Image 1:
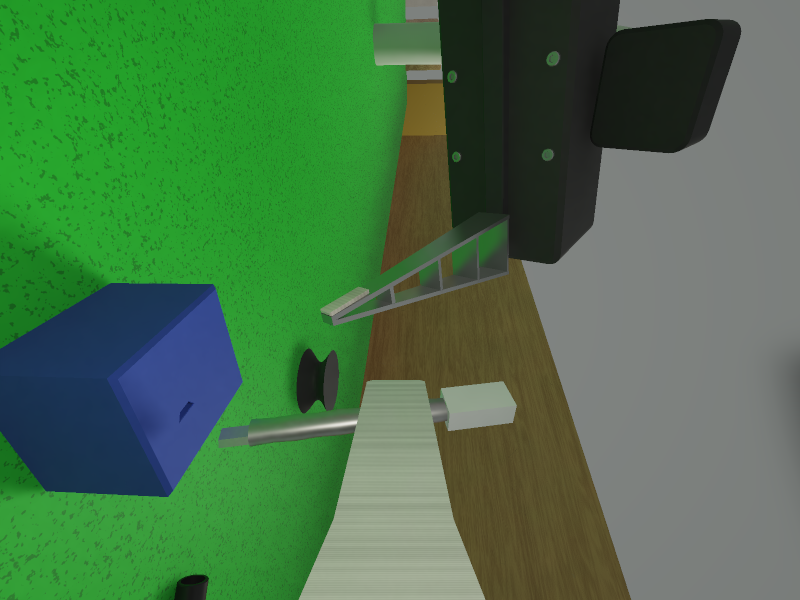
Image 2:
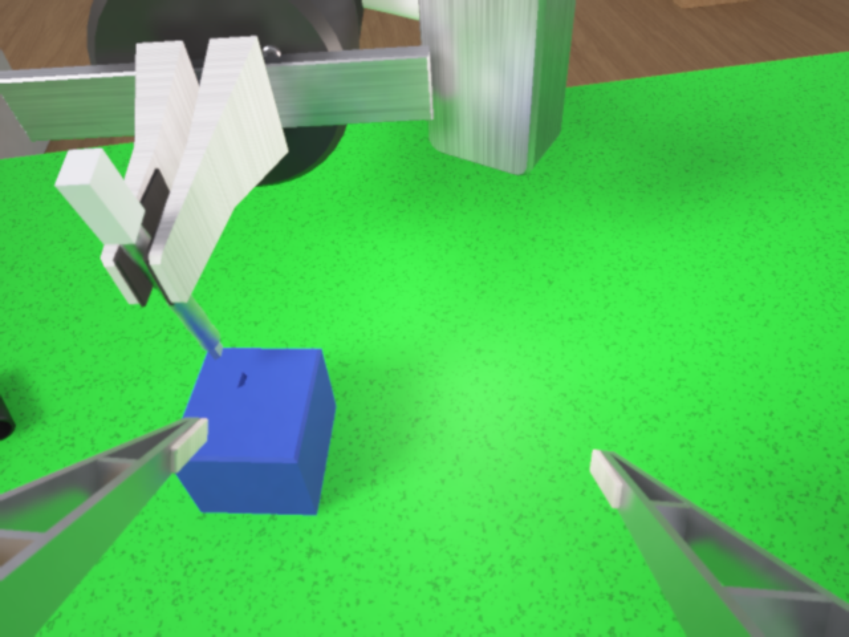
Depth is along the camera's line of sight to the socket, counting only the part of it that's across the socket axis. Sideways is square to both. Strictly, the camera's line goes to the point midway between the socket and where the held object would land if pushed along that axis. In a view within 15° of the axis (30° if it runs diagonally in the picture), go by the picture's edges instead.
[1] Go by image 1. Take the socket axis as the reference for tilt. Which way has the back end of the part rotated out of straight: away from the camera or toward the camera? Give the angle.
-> Away from the camera, 9°
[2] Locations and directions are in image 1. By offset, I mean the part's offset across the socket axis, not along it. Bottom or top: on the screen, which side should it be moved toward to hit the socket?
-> top
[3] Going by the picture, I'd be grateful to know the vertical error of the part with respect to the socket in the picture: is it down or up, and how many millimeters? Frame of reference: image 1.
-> Down, 5.5 mm
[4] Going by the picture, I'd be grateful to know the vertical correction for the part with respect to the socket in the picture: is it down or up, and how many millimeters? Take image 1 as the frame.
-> Up, 5.5 mm
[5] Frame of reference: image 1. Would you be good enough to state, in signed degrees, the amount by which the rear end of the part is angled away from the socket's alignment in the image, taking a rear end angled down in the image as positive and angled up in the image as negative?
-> -9°
